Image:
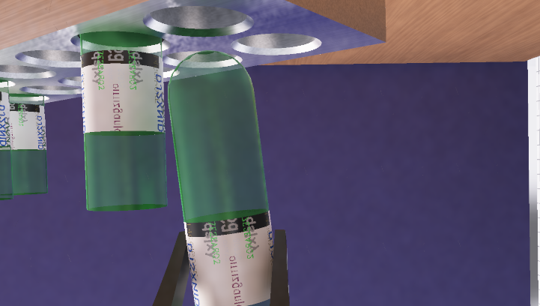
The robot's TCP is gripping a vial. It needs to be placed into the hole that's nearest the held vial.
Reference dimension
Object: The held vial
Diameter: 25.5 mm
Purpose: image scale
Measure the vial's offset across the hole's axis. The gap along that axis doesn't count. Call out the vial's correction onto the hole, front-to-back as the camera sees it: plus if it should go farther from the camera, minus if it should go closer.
-5.3 mm
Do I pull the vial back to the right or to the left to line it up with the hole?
left
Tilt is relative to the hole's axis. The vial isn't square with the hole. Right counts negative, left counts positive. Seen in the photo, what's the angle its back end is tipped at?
-6°
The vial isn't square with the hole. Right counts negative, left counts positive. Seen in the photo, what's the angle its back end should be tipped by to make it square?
6°
